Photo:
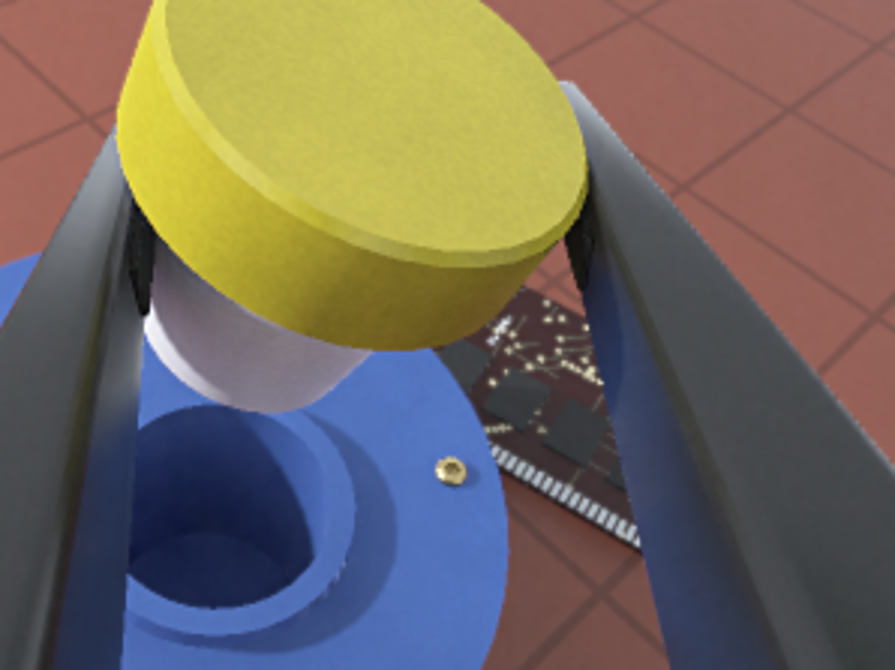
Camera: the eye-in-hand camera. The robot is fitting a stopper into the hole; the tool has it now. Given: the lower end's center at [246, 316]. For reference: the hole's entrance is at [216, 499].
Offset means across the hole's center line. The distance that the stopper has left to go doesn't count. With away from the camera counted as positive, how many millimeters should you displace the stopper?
-2 mm
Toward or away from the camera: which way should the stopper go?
Toward the camera
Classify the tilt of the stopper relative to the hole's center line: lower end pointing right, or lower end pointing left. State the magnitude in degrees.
left, 15 deg
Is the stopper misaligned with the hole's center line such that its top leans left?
no
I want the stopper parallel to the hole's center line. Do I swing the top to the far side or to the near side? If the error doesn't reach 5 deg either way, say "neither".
neither
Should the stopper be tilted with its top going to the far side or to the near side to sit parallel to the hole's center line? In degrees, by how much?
far side, 1 deg
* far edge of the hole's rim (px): [227, 404]
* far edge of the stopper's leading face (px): [255, 235]
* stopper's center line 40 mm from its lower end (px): [382, 76]
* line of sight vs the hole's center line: 31 deg
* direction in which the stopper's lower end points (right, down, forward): [-0.36, 0.63, 0.68]
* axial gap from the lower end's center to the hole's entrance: 38 mm
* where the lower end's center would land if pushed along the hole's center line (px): [228, 485]
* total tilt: 15 deg
